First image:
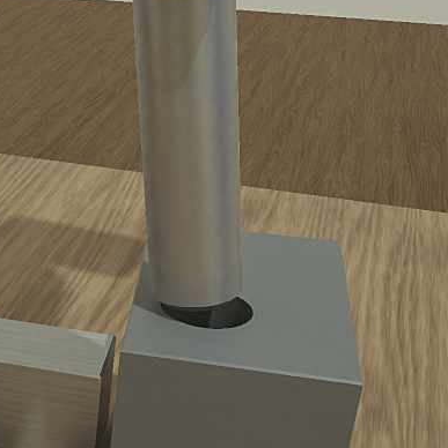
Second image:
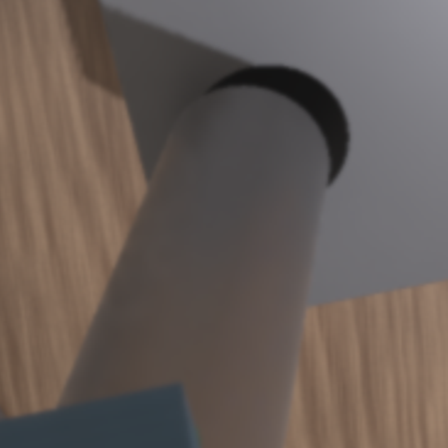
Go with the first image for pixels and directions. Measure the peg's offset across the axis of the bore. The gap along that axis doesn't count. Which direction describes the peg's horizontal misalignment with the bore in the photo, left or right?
Left
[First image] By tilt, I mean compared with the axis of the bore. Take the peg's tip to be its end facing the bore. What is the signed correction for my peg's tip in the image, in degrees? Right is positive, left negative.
-9°
